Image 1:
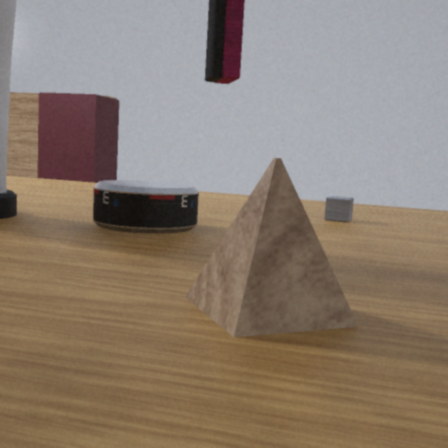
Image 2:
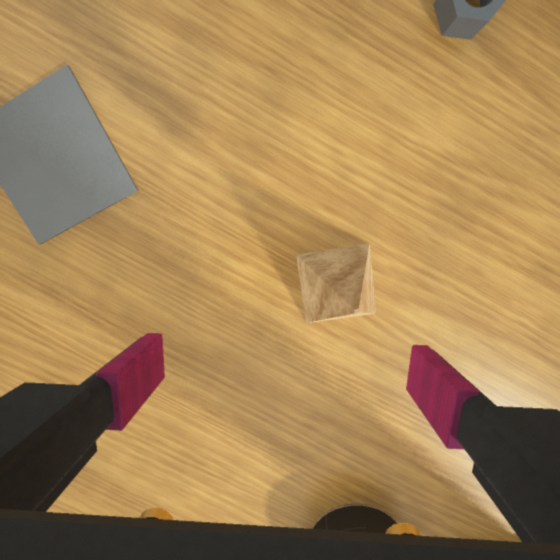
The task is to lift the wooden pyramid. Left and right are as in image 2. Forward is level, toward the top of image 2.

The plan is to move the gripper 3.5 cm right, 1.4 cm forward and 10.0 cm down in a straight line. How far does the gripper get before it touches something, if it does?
About 10.2 cm
